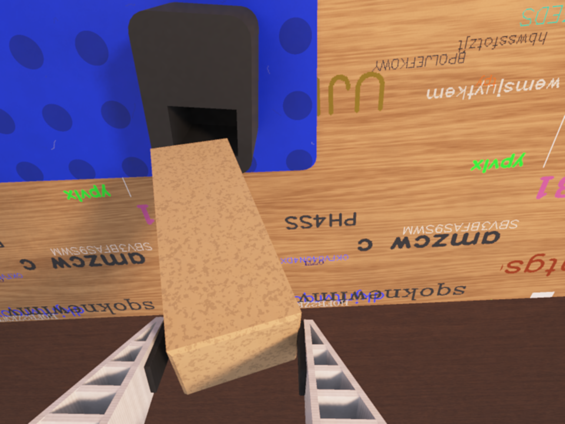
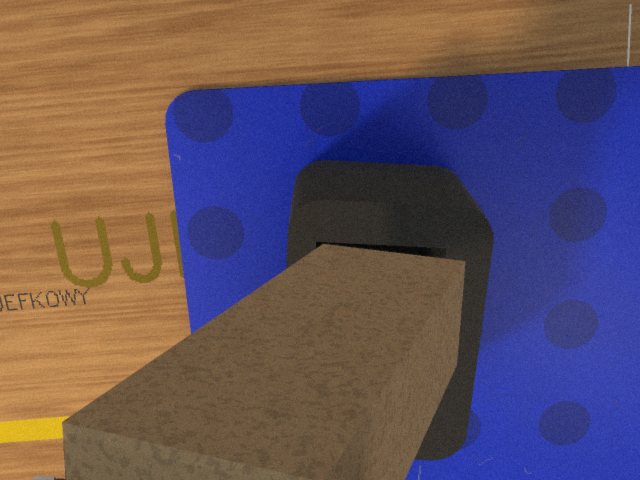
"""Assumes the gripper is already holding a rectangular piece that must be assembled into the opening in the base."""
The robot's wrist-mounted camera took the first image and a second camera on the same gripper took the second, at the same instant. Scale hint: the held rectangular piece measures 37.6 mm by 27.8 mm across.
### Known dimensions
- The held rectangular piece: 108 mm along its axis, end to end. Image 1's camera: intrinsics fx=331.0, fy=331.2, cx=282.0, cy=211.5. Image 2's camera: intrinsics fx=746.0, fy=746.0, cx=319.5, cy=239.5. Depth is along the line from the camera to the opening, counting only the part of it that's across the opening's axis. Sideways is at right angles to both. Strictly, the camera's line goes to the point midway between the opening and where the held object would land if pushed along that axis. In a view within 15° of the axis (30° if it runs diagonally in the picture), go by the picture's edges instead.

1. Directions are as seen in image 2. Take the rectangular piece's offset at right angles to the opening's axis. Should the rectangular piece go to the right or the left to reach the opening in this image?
The left
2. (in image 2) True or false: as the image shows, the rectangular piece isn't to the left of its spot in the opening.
True
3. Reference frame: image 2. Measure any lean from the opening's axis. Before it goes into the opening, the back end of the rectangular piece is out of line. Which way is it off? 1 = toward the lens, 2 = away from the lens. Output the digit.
1
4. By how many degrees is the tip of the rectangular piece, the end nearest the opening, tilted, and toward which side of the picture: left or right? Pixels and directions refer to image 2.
18° to the right
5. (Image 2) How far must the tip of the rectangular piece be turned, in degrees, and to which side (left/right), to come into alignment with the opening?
18 degrees, left
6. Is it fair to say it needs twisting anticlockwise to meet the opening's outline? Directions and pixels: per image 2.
No
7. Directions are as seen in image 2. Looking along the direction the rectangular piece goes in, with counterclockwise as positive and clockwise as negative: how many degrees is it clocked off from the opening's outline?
2°
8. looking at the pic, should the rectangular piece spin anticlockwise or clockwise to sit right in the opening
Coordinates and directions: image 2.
clockwise
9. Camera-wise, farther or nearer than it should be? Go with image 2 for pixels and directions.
Nearer
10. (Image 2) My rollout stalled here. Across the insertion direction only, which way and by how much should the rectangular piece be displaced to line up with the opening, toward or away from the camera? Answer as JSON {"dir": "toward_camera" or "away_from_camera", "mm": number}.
{"dir": "away_from_camera", "mm": 7.3}
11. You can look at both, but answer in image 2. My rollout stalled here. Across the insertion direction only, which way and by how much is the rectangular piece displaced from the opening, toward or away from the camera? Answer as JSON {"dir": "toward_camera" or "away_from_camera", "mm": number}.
{"dir": "toward_camera", "mm": 7.3}
